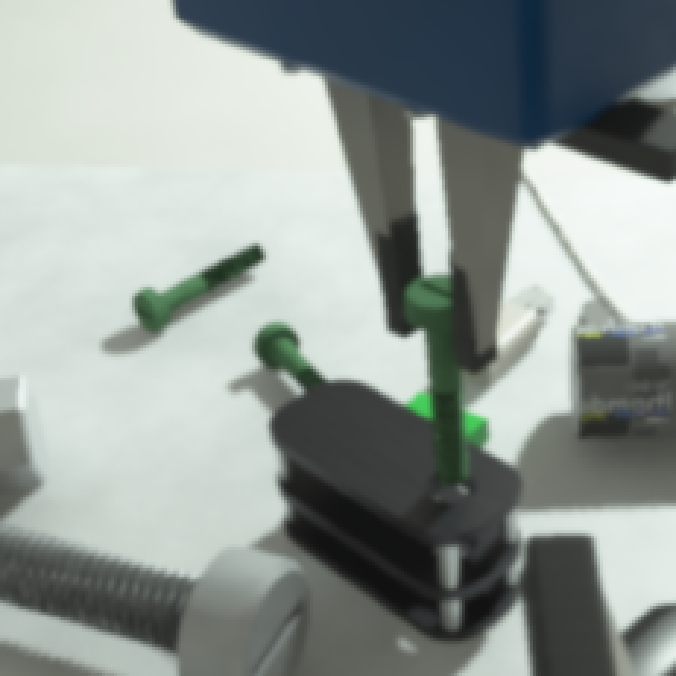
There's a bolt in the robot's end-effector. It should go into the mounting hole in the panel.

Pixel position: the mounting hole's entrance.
(451, 485)

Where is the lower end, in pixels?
(452, 475)

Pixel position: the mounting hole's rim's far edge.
(450, 474)

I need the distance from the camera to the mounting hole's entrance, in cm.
30.9 cm

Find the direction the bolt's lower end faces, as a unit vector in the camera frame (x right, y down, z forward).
[0.10, 0.76, 0.64]

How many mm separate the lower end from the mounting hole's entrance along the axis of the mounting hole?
2.9 mm

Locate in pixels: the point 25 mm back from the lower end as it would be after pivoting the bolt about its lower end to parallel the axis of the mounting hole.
(449, 391)

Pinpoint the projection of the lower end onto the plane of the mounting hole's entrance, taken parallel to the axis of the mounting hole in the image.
(453, 484)

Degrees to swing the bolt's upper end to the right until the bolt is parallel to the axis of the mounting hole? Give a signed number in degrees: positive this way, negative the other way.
2

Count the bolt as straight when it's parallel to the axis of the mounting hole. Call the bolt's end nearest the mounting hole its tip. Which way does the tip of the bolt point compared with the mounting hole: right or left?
Right
